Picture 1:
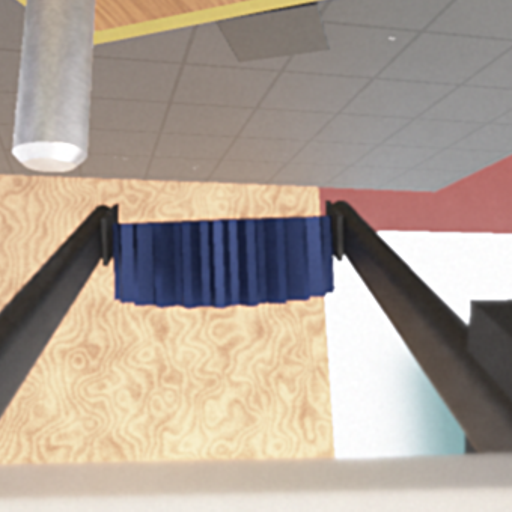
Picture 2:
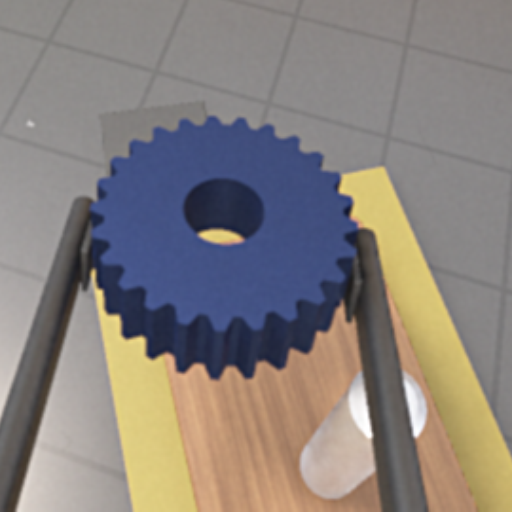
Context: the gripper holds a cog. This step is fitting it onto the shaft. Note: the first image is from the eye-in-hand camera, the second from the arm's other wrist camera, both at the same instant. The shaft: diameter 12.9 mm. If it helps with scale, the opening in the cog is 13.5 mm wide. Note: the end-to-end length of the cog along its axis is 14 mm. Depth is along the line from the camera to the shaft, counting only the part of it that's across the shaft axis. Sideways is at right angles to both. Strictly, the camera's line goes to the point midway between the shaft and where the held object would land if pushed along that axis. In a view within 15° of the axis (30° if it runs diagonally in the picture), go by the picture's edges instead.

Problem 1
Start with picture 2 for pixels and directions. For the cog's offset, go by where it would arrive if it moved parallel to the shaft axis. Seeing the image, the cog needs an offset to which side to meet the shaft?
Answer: The right

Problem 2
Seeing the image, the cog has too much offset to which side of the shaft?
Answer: The left

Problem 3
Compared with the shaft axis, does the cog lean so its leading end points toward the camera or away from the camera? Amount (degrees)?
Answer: Toward, 11.3°

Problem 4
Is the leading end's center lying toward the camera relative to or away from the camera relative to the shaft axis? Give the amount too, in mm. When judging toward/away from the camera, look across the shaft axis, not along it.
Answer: Away, 5.3 mm

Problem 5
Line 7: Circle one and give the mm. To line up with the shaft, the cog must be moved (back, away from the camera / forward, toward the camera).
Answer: Forward, toward the camera, 5.3 mm

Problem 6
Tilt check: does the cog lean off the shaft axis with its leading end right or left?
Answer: Right
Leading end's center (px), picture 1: (222, 219)
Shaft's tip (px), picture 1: (49, 164)
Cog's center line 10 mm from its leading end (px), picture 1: (223, 269)
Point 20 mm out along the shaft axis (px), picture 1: (41, 279)
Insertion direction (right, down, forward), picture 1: [-0.02, -0.95, 0.31]
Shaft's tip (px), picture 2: (390, 400)
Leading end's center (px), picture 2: (218, 261)
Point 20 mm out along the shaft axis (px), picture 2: (422, 366)
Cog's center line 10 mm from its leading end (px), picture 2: (222, 226)
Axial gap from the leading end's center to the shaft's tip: 6.5 mm
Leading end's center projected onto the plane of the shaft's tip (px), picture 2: (216, 275)
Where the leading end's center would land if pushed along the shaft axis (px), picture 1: (221, 188)
